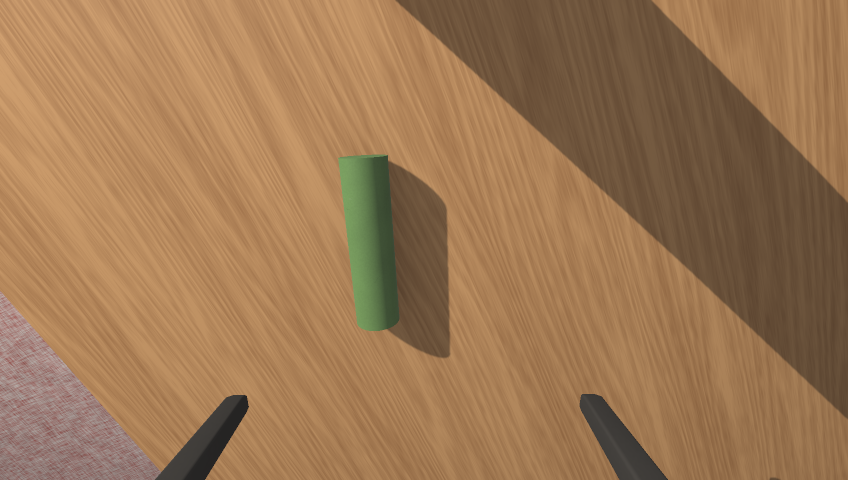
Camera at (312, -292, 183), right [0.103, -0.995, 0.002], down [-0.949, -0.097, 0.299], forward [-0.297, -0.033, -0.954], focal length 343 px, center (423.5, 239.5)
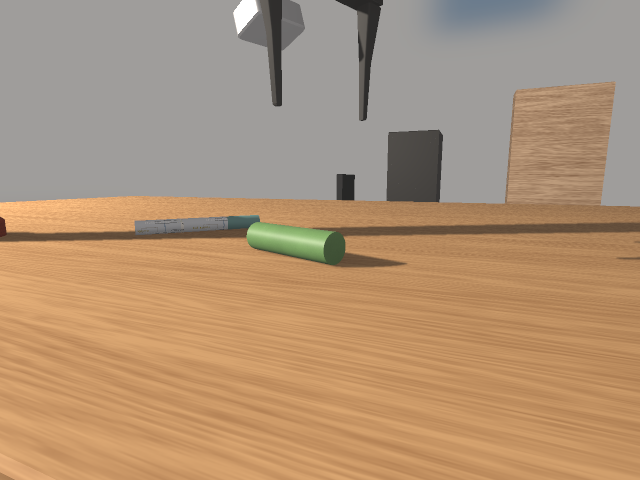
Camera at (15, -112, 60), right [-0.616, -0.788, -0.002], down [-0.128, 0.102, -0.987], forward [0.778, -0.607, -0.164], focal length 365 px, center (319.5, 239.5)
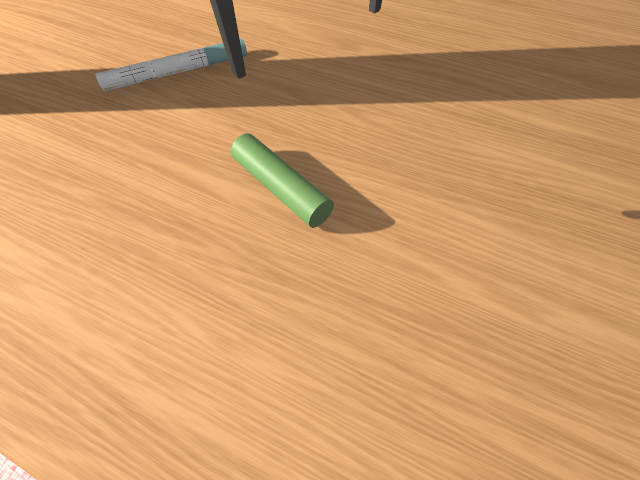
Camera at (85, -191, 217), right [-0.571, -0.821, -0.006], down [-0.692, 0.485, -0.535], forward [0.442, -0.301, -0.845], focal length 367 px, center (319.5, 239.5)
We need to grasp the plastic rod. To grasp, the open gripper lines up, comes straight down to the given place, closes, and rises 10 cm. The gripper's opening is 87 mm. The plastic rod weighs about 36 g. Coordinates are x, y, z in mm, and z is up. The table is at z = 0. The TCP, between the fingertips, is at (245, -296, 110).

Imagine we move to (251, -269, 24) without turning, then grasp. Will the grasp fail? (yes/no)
yes

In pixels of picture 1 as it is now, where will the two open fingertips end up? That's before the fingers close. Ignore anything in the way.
(277, 255) and (453, 254)

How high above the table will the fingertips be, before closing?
24 mm
